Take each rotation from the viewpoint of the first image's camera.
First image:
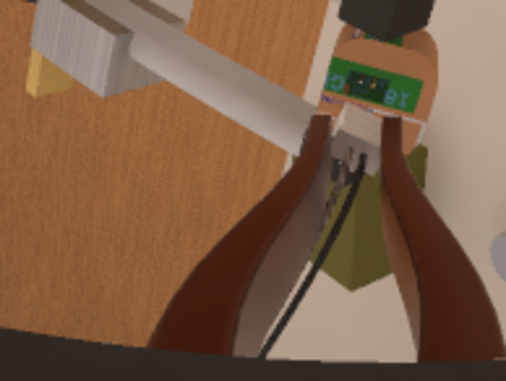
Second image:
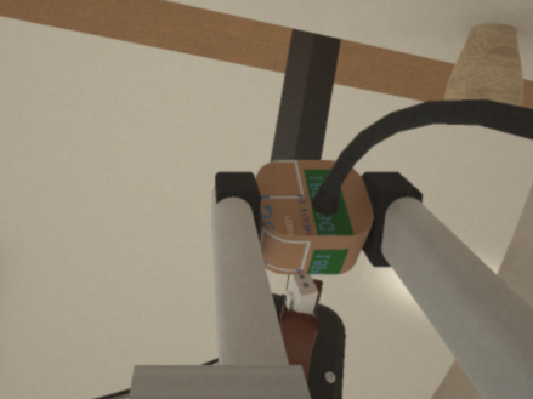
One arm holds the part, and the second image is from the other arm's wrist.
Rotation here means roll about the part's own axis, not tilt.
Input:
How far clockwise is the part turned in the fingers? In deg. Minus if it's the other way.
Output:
28.3
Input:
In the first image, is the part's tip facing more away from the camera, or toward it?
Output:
away
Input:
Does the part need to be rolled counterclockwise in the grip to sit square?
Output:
yes
